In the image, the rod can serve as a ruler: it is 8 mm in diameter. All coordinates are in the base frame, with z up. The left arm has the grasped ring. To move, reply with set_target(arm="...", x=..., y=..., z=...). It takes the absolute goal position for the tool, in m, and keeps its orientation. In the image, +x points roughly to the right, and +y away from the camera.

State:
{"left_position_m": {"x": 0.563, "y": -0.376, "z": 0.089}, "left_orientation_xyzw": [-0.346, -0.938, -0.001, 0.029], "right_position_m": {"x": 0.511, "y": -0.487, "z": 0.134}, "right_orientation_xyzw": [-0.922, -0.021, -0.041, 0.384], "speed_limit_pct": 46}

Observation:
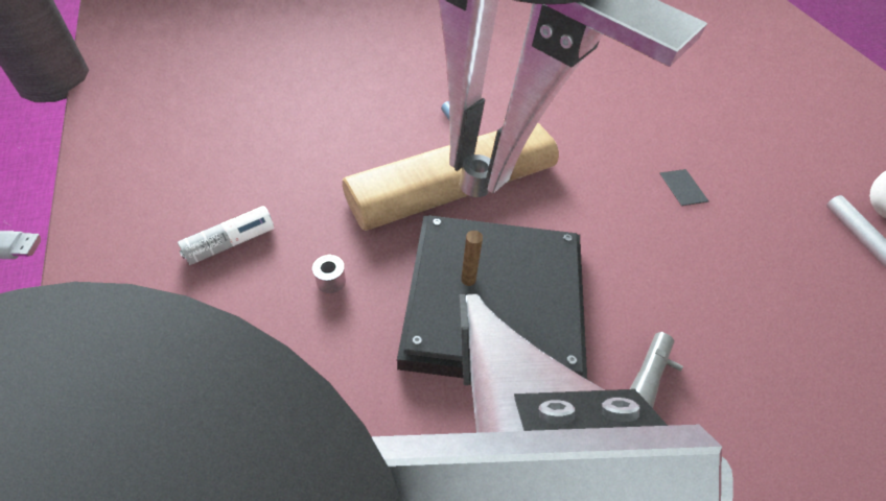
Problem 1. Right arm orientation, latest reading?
[-0.922, -0.021, -0.041, 0.384]

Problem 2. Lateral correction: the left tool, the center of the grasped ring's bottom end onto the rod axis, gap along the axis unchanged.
set_target(arm="left", x=0.562, y=-0.403, z=0.089)
